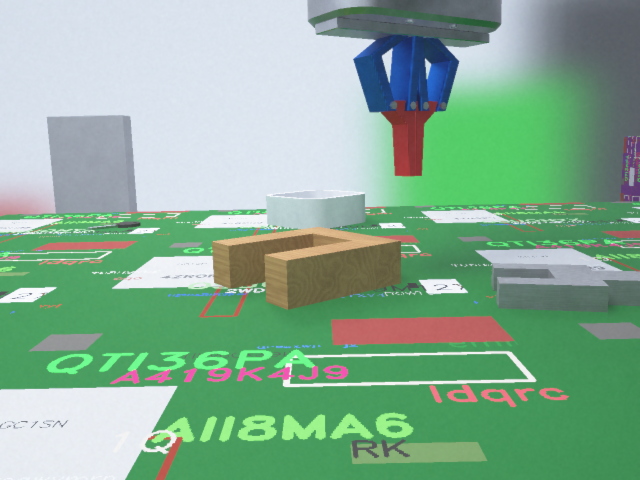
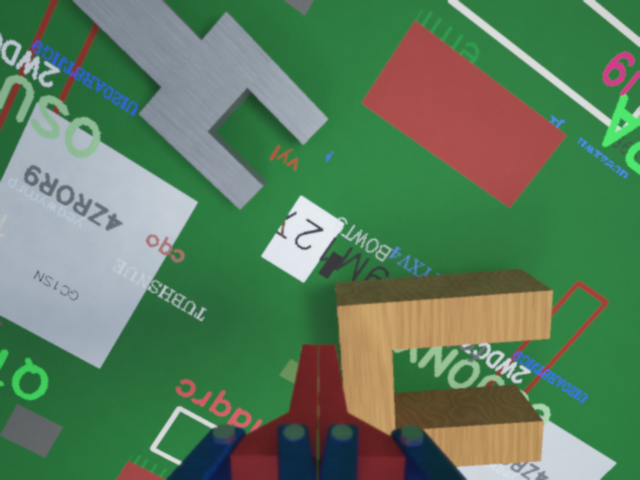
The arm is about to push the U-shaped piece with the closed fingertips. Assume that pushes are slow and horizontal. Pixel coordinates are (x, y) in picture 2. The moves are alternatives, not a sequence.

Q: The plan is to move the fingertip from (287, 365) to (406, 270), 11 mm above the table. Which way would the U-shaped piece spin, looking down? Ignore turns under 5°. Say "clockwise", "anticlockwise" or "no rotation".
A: clockwise

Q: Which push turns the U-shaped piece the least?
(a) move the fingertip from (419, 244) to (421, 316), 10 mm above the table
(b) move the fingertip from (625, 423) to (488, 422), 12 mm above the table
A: (a)
